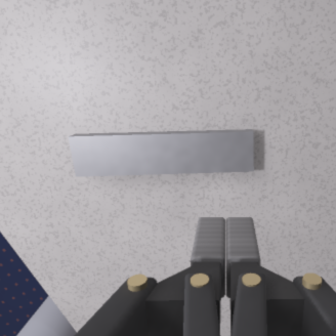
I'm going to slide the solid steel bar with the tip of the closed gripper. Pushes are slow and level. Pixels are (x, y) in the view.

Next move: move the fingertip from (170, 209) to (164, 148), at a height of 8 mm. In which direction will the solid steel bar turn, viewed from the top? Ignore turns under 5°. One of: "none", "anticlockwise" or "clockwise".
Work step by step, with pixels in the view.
In the view, it goes mostly up.
The center of mass is at (164, 152).
The push's line passes through the center of mass.
Pushing up, through the center of mass, slides it with almost no turn.
Answer: none
